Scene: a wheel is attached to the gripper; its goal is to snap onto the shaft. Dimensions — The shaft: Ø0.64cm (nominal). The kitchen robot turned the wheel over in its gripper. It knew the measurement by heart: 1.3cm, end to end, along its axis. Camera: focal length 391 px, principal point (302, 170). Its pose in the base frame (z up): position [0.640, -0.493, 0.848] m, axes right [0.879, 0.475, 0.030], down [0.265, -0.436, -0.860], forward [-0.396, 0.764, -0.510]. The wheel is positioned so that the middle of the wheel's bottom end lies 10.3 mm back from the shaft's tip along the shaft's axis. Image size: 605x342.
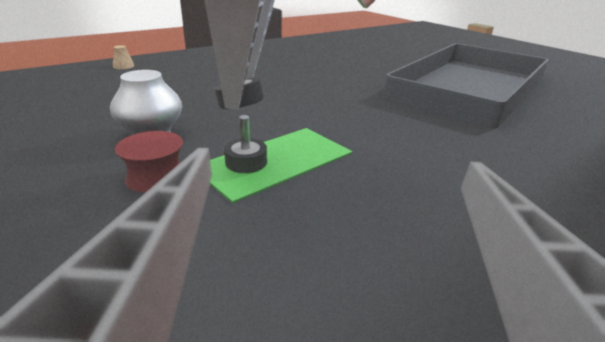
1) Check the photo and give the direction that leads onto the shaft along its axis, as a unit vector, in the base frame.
[0.00, 0.00, -1.00]

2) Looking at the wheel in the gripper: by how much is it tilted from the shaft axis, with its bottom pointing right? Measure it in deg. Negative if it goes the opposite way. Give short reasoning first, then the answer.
Bottom at (241, 102)
10 mm back along its center line: (237, 87)
If it were straight, that would be at (240, 88)
The difference has a component of 3.0 px left
At about 1.57 px/mm, that's 3.0 / 1.57 = 1.9 mm
Its top leans asin(1.9 / 10) = 11° that way, so its bottom points right
Answer: 11

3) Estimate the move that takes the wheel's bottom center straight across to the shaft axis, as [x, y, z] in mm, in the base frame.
[0.5, 1.1, 0.0]

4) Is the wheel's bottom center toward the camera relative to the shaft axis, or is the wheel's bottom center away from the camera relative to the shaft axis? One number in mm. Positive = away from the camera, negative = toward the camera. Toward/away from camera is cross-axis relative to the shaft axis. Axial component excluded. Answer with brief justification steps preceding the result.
Bottom at (241, 102), shaft at (244, 117)
Gap along the axis ≈ 10.3 mm
Pushed straight on, it lands at (242, 117)
Its miss has a component of 0.3 px toward the camera
Scale that way ≈ 0.58 px/mm
Offset = 0.3 / 0.58 = 0.5 mm
Answer: -0.5

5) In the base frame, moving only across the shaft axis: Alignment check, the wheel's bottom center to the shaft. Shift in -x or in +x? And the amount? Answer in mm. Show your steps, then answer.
Move right ≈ 1.1 mm, along [0.80, 0.60, 0.00]
Move away from the camera ≈ 0.6 mm, along [-0.60, 0.80, 0.00]
x: 1.1 × 0.8 + 0.6 × -0.6 = 0.5 mm
Answer: +x, 0.5 mm

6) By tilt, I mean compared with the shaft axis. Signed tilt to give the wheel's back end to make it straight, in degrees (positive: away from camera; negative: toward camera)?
-10°

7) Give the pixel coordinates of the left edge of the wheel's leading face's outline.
(219, 107)

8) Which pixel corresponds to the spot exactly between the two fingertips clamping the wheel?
(237, 99)

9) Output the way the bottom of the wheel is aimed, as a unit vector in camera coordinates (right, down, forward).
[0.18, 0.91, 0.38]
